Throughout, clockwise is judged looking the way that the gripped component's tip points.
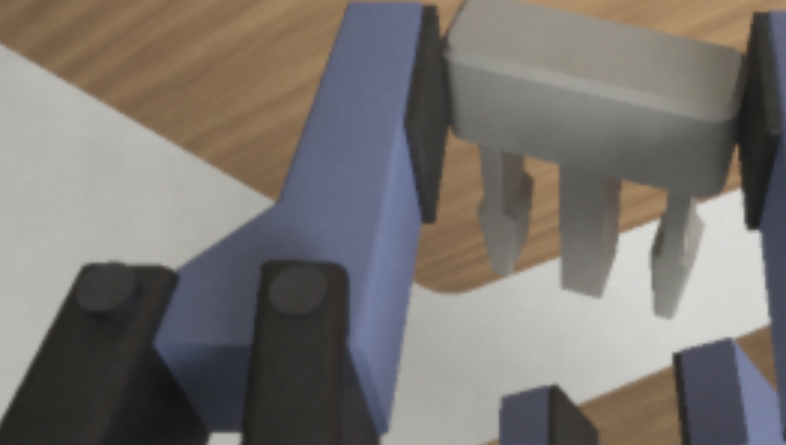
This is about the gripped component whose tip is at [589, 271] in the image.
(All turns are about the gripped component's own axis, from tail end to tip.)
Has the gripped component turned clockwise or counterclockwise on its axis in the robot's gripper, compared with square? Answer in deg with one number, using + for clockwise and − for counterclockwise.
+15.7

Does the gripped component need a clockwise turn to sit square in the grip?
No
